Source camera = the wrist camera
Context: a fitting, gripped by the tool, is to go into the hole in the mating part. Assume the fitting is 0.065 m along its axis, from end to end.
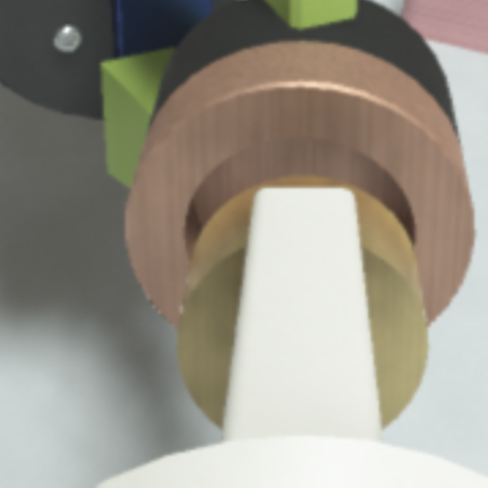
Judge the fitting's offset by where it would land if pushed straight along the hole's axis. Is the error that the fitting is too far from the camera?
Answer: No
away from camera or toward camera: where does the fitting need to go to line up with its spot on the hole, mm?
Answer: away from camera, 5 mm
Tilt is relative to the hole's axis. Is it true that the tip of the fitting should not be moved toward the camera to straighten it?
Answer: No
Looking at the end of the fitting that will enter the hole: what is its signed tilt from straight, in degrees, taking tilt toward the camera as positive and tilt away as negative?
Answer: -6°
